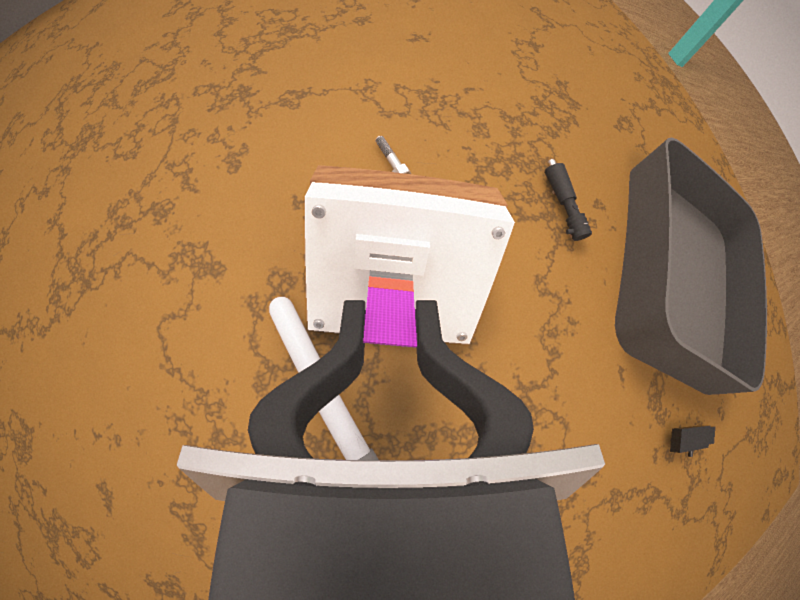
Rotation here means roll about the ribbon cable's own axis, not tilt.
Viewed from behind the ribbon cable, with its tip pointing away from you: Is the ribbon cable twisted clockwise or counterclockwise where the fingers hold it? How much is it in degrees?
7° clockwise
